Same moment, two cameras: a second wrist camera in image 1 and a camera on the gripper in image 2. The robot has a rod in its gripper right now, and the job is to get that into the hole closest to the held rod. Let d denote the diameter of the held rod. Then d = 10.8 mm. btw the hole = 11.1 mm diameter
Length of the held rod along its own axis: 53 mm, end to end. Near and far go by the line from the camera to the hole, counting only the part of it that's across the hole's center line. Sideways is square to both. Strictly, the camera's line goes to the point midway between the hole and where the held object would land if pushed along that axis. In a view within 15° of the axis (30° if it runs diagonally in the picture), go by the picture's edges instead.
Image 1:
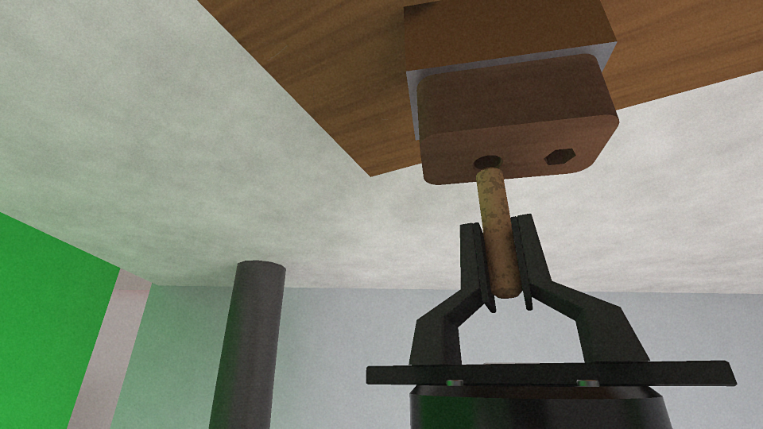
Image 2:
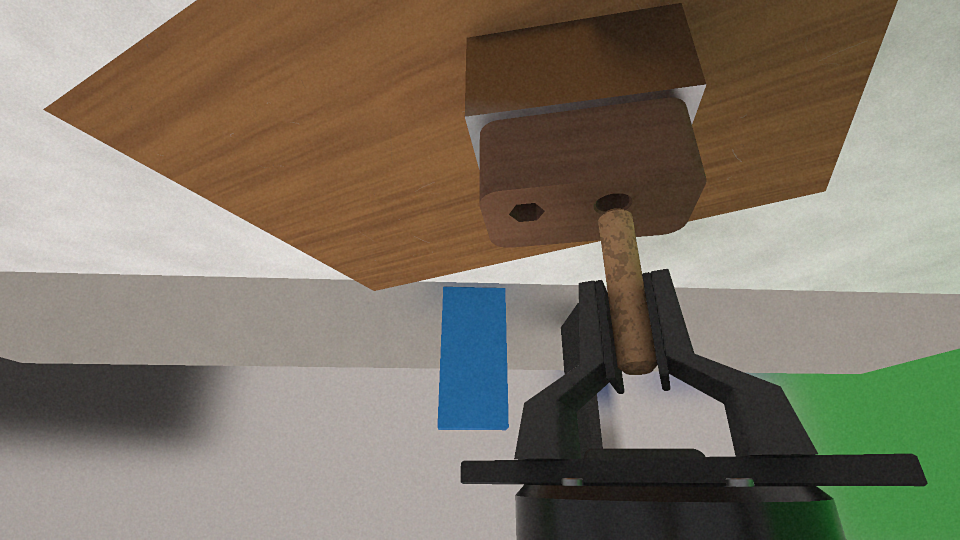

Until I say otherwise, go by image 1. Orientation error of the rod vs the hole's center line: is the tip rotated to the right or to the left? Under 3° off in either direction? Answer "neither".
neither

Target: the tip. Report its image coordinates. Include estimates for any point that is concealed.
[488, 171]

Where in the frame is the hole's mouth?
[487, 164]

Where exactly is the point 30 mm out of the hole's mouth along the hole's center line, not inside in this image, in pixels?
[497, 228]

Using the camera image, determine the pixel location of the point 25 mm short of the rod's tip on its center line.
[496, 225]

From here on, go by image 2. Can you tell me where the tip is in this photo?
[614, 214]

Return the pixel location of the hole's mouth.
[612, 204]

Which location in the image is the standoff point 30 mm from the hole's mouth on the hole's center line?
[625, 286]

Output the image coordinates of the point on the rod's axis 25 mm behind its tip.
[624, 282]

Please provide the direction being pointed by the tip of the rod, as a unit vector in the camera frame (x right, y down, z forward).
[0.00, -0.91, 0.42]

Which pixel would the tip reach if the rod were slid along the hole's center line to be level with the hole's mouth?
[612, 204]

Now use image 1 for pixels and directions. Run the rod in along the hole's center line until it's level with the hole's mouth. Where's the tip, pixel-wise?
[487, 163]

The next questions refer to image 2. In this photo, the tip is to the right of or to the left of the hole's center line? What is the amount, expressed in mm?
0.0 mm
